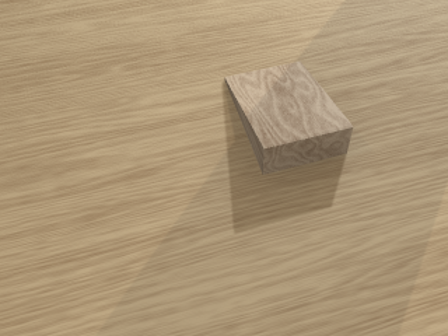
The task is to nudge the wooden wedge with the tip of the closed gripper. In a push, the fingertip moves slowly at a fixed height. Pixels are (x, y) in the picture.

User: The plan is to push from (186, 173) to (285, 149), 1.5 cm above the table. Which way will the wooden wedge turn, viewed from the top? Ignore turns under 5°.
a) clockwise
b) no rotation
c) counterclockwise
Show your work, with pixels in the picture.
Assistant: In the picture, it goes mostly right.
The center of mass is at (289, 118). Projected to the push's height, it's at (290, 112).
The push's line passes below the center of mass.
Pushing right, below the center of mass, turns it counterclockwise.
Answer: c
